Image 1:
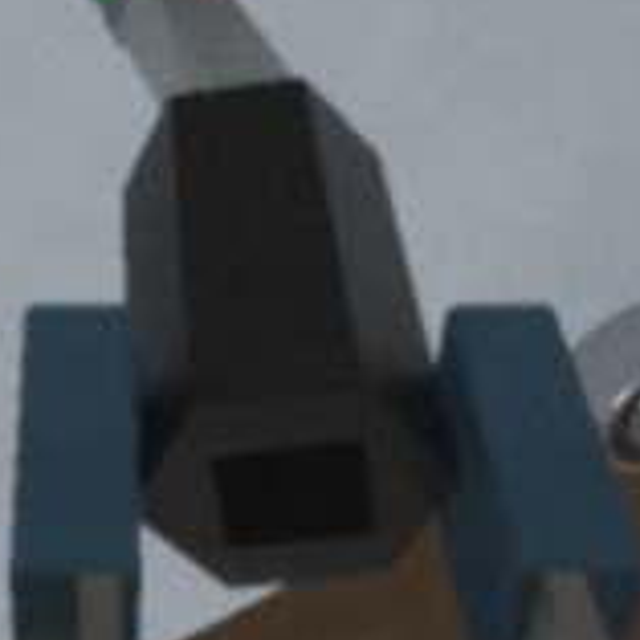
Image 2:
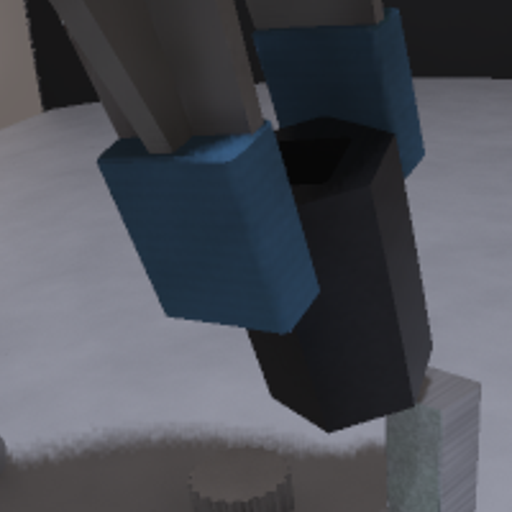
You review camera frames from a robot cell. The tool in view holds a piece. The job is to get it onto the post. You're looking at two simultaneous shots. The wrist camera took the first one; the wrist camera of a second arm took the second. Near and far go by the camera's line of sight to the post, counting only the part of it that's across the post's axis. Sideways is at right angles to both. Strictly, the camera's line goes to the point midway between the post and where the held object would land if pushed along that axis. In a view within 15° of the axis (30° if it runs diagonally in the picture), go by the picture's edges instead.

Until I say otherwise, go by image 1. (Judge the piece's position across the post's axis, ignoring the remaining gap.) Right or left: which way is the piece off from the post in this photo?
It's off to the left.
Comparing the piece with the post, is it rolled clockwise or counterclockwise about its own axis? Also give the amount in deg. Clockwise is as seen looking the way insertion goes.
22° counterclockwise
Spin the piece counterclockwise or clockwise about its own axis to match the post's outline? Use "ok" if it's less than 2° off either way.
clockwise
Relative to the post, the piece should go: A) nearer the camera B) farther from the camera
B
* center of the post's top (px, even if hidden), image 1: [296, 201]
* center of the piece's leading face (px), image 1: [249, 170]
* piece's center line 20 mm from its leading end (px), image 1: [268, 308]
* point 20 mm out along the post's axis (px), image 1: [376, 324]
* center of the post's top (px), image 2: [433, 386]
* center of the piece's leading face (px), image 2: [352, 372]
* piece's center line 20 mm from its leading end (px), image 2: [328, 279]
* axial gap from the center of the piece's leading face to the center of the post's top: 0.44 cm
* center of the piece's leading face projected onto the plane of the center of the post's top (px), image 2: [354, 396]
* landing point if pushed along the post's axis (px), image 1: [233, 145]
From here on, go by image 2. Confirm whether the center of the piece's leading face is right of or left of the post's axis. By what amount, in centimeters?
1.36 cm left
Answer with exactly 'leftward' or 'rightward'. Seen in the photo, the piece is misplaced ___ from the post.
leftward
